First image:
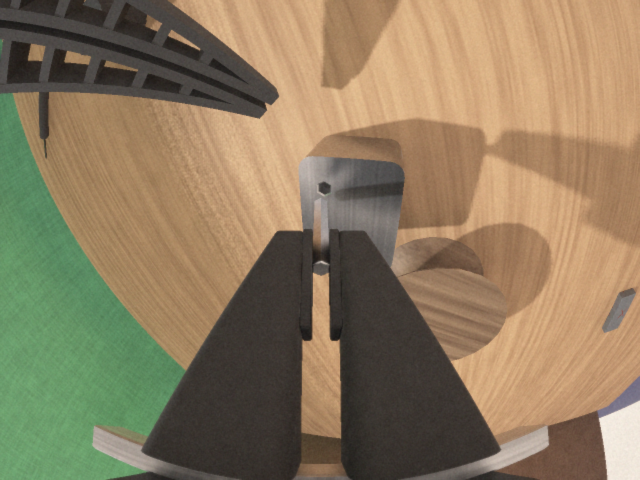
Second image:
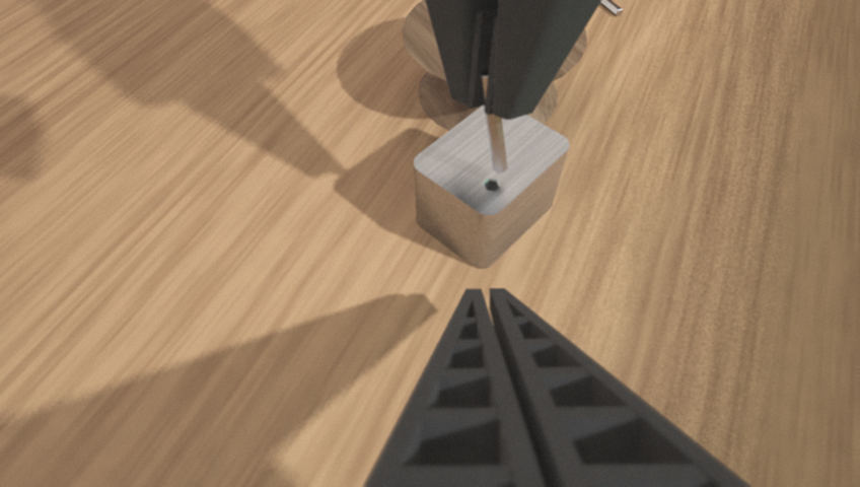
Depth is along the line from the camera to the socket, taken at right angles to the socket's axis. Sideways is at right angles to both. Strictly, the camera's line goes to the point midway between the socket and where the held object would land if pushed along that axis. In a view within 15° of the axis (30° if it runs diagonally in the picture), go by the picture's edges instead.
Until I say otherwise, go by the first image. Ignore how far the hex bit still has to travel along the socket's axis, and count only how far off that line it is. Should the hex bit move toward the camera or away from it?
toward

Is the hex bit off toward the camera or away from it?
away

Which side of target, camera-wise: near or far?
Far.

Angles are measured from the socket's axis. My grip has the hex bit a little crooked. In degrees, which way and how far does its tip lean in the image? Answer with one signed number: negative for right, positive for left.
12°

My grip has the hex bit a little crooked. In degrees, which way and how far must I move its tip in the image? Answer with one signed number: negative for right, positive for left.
-12°

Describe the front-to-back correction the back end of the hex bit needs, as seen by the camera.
Leaning away from the camera
